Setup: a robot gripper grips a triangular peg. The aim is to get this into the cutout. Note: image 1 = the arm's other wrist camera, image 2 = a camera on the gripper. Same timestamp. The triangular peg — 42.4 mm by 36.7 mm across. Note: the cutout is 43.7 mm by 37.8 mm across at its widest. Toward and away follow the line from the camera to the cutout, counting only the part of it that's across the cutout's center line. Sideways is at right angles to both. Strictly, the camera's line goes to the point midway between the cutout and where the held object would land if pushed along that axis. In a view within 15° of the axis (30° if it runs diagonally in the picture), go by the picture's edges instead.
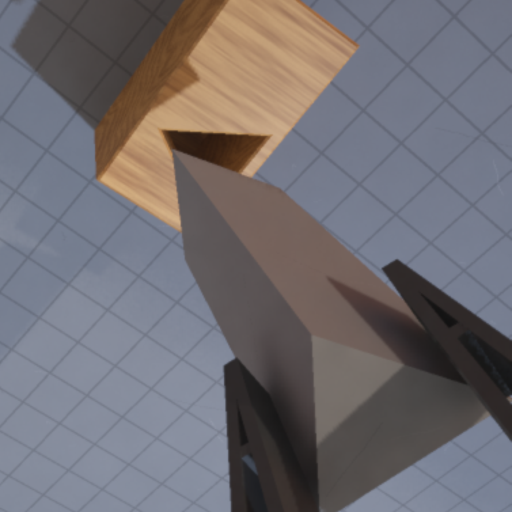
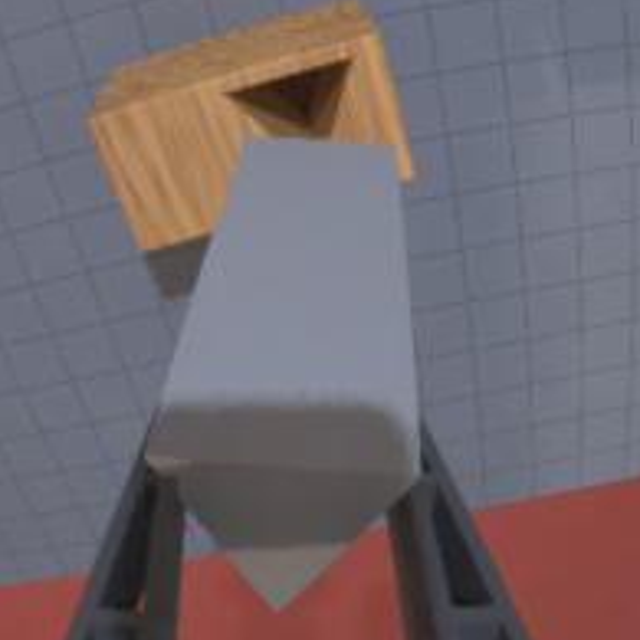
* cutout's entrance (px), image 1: (210, 162)
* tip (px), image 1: (212, 200)
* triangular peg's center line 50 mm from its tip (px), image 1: (252, 252)
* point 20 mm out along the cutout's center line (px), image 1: (218, 180)
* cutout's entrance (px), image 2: (298, 111)
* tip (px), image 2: (318, 178)
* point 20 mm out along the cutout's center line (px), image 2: (301, 130)
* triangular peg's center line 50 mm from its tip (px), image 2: (309, 263)
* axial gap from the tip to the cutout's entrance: 45 mm
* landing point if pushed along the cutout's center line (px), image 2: (308, 128)
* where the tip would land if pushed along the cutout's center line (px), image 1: (195, 157)
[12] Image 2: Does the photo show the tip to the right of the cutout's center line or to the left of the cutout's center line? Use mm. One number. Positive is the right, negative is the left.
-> 2
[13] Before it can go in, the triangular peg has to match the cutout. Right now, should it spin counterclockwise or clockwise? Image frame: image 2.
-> counterclockwise
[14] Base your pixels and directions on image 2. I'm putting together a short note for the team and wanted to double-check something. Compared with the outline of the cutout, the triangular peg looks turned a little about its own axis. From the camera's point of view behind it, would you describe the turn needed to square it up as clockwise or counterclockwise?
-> Counterclockwise
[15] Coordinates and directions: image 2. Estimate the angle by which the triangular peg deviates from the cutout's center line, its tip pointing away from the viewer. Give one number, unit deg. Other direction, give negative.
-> 0
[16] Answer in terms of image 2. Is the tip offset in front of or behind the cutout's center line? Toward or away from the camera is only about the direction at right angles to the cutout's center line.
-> behind
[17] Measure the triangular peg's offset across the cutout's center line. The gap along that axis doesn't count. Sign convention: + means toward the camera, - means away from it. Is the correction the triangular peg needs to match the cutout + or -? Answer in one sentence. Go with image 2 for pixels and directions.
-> The correction is +.
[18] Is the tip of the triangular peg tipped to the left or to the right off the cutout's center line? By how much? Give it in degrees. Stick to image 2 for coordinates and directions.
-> right, 7 degrees
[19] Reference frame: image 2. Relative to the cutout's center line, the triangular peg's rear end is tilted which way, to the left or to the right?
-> left
